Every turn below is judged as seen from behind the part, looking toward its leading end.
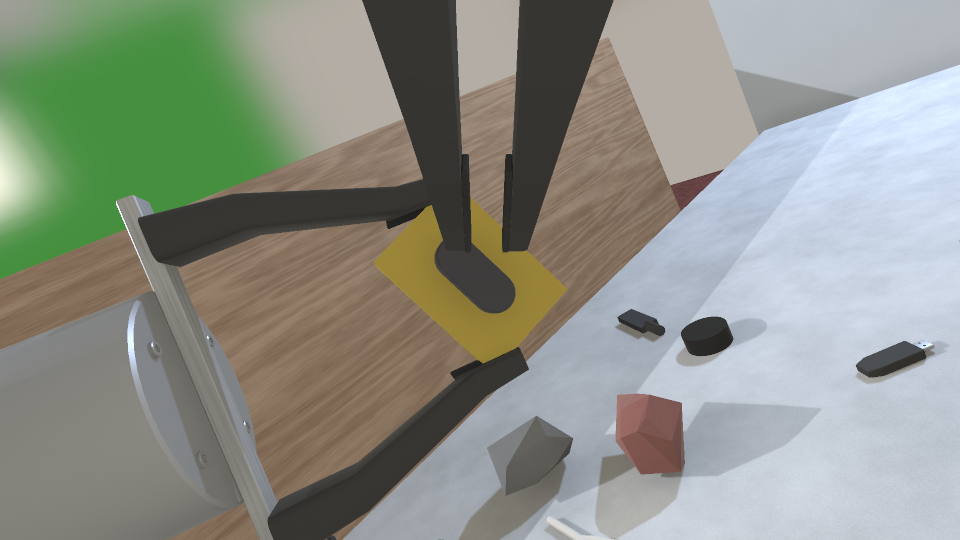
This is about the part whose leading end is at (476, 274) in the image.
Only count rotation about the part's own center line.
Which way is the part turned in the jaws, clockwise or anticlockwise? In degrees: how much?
Clockwise, 23.7 degrees
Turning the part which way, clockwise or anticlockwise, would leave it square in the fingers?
Anticlockwise
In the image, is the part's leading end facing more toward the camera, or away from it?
Toward
